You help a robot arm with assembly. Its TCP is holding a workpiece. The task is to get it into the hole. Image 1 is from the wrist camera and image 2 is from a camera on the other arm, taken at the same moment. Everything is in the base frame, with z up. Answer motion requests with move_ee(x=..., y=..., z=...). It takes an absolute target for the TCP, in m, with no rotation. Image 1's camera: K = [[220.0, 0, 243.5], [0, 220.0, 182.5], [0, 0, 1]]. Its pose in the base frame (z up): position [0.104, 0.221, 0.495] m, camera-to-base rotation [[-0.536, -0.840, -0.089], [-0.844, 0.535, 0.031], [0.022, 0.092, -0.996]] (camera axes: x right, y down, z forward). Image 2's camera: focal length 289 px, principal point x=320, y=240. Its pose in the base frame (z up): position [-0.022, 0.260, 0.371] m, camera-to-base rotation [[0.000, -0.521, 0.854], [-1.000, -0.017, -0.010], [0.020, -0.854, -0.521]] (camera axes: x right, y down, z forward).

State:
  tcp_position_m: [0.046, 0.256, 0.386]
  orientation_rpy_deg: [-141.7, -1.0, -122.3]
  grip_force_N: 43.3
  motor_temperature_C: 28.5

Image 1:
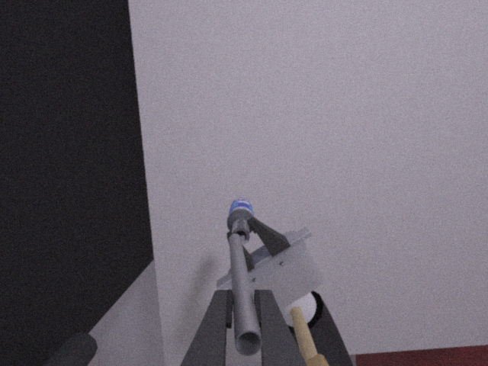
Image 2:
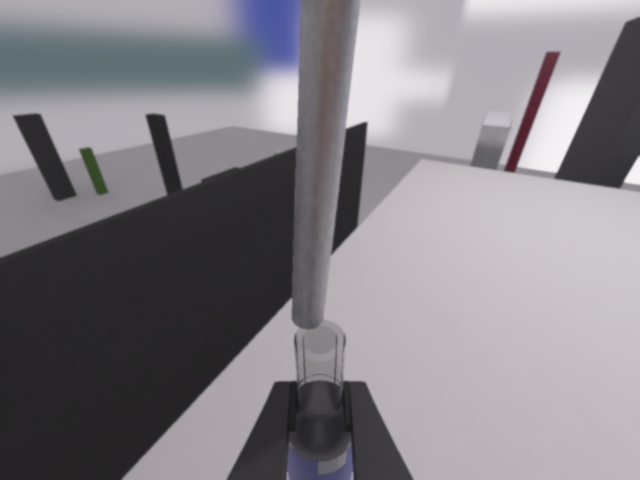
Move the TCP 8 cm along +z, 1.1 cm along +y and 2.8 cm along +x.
move_ee(x=0.074, y=0.267, z=0.466)
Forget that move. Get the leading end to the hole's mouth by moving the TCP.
move_ee(x=0.043, y=0.252, z=0.379)
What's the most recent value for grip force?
43.3 N
